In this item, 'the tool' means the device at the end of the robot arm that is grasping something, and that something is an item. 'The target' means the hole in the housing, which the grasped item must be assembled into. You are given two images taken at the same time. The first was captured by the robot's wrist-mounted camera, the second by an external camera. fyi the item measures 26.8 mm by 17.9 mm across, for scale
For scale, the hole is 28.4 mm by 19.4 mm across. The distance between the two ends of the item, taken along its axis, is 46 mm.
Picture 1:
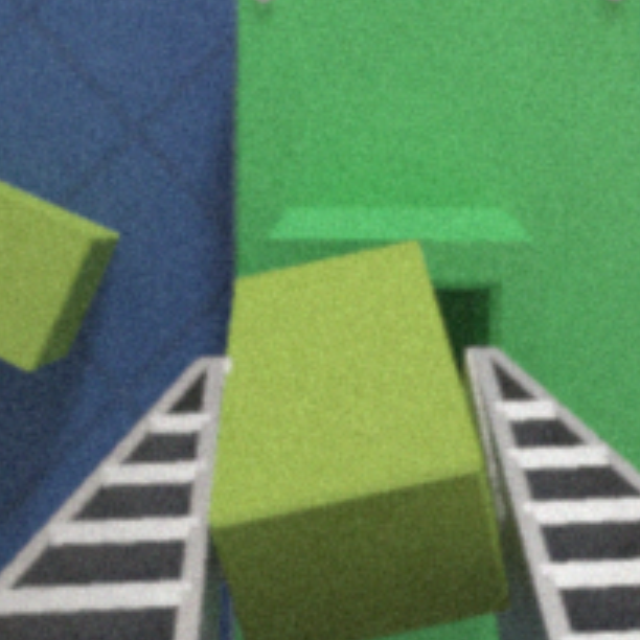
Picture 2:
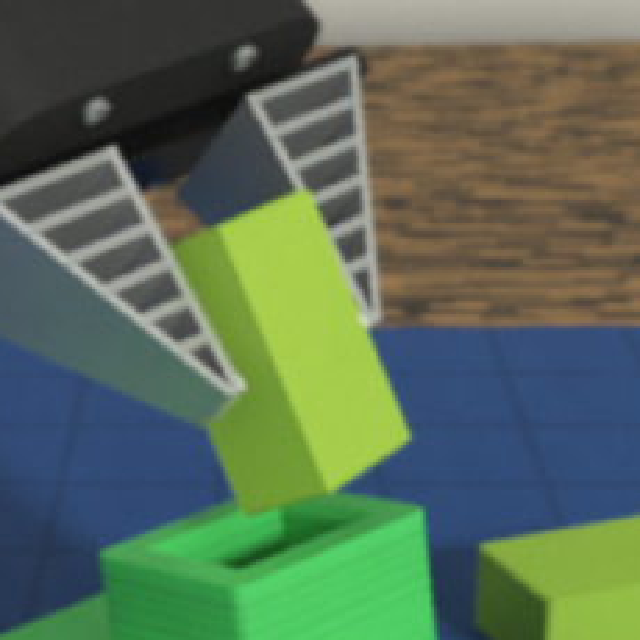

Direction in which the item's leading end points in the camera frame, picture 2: [0.39, 0.92, 0.08]
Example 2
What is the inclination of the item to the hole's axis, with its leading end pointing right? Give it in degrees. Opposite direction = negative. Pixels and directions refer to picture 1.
-7.1
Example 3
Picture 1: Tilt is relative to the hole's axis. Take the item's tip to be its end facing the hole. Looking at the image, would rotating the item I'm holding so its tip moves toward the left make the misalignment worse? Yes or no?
Yes
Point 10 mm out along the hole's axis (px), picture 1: (400, 376)
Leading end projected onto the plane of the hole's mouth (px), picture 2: (333, 522)
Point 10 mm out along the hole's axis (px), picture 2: (253, 473)
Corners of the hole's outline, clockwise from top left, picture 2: (159, 547), (278, 499), (360, 514), (240, 565)
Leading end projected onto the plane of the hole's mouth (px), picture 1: (342, 298)
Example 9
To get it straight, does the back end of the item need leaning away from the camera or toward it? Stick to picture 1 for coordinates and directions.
Toward the camera
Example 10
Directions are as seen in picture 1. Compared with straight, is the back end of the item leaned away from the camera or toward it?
Away from the camera
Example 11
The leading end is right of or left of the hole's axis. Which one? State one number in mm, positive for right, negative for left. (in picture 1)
-10
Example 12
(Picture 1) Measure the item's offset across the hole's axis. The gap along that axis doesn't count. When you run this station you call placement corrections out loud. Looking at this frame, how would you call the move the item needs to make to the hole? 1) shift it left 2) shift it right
2
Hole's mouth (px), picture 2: (260, 530)
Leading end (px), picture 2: (328, 478)
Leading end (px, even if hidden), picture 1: (339, 311)
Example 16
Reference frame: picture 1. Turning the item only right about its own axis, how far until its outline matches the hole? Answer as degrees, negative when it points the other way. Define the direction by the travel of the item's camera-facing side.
+11.7
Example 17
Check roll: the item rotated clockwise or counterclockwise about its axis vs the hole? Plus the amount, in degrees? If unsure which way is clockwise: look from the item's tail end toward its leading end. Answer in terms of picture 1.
Counterclockwise, 11.7 deg
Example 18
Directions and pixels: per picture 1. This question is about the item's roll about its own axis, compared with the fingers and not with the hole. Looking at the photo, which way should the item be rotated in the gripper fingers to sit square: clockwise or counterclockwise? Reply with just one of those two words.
clockwise
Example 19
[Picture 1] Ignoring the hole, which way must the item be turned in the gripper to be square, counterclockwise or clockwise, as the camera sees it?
It must be turned clockwise in the gripper.
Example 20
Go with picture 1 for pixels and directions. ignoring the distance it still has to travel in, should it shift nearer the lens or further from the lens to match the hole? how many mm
further from the lens, 8 mm
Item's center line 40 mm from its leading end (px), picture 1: (359, 523)
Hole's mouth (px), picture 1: (399, 354)
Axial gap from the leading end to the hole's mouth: 8 mm
